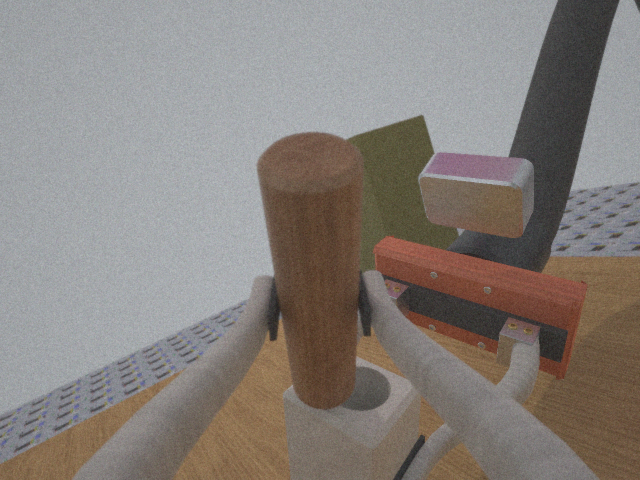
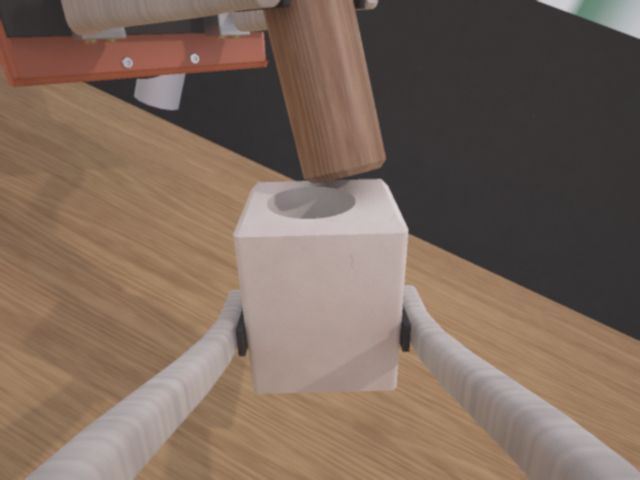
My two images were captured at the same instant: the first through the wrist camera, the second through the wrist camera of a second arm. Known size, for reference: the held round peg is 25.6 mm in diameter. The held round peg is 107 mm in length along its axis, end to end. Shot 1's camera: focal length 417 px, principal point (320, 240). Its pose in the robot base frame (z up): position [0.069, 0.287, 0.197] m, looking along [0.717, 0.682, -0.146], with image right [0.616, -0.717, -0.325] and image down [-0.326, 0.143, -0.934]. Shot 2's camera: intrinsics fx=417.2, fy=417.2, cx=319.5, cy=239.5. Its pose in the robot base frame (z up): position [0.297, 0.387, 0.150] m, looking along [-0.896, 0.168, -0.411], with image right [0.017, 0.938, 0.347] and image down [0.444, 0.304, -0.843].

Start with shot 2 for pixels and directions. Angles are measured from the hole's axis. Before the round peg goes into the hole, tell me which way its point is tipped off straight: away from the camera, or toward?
Toward
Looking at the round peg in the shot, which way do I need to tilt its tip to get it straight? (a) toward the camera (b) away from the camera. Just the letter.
b
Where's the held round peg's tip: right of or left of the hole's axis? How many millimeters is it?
Right, 10.5 mm
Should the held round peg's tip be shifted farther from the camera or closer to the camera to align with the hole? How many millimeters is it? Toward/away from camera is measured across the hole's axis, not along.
Closer, 10.1 mm
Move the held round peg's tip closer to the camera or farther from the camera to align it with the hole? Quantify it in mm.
Closer, 10.1 mm
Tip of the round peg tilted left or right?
Right
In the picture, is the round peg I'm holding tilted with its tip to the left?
No
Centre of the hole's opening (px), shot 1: (359, 387)
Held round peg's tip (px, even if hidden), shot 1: (323, 381)
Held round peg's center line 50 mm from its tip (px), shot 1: (319, 304)
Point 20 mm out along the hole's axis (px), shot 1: (359, 347)
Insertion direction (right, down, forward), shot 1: [0.04, 0.92, 0.39]
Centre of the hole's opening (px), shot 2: (311, 201)
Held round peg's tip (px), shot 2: (346, 175)
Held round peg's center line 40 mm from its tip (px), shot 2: (315, 40)
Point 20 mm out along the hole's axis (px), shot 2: (308, 131)
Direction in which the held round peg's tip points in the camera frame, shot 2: [0.23, 0.96, 0.17]
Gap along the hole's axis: 4.5 mm
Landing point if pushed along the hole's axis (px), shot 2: (346, 189)
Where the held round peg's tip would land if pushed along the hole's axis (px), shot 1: (324, 389)
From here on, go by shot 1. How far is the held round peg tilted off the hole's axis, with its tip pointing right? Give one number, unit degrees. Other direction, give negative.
-0.4
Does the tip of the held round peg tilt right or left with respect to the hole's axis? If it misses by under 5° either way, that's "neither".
neither
